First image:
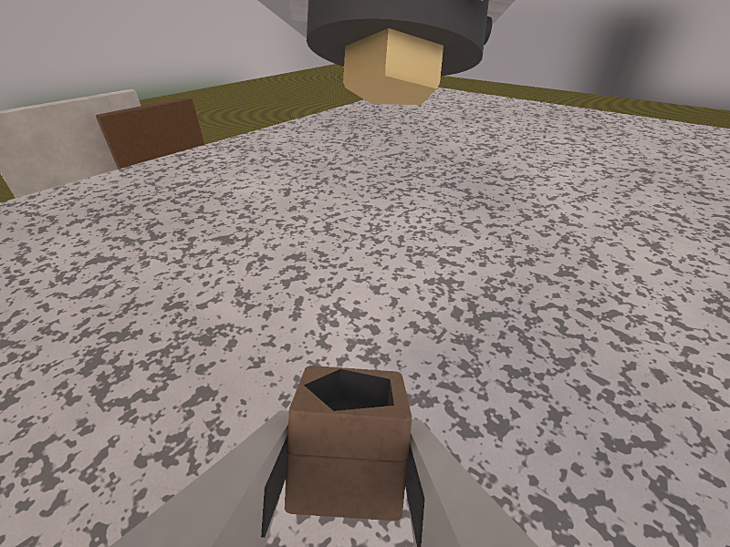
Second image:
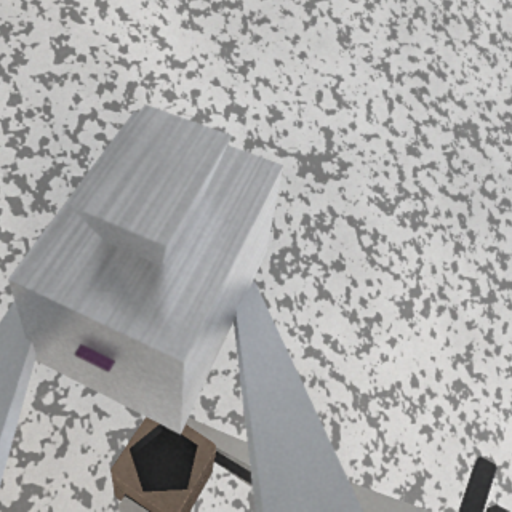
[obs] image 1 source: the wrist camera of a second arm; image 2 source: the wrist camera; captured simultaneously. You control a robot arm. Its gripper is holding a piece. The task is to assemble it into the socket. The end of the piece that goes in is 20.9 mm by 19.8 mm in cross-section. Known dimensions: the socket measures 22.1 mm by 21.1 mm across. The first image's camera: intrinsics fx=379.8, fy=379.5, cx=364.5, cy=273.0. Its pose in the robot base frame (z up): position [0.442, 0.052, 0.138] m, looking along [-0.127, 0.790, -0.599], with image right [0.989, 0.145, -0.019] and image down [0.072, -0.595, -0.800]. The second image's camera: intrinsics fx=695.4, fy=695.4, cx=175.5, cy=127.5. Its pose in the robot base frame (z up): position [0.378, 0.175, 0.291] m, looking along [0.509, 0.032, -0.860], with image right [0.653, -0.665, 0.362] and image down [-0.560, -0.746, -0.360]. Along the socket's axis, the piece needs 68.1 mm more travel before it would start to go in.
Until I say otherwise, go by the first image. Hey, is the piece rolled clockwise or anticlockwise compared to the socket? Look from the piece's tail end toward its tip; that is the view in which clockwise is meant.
Anticlockwise
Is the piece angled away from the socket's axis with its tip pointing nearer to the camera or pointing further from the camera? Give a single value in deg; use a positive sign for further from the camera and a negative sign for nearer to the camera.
0
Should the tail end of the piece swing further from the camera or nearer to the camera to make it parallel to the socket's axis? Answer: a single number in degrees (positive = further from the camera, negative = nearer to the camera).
0
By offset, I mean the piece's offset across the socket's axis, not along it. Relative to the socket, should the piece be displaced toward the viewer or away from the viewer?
Toward the viewer
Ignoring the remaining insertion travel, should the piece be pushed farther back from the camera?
No.
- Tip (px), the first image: (391,93)
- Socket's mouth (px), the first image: (352,388)
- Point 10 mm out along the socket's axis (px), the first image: (355,348)
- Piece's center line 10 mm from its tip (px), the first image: (395,45)
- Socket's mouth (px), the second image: (164,458)
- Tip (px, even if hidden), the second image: (157,342)
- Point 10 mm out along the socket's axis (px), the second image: (164,447)
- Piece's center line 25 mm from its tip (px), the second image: (156,291)
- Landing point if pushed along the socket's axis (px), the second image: (158,439)
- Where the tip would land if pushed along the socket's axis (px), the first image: (368,381)
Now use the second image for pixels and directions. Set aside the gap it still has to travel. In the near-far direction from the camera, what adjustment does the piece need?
Move it nearer the camera.
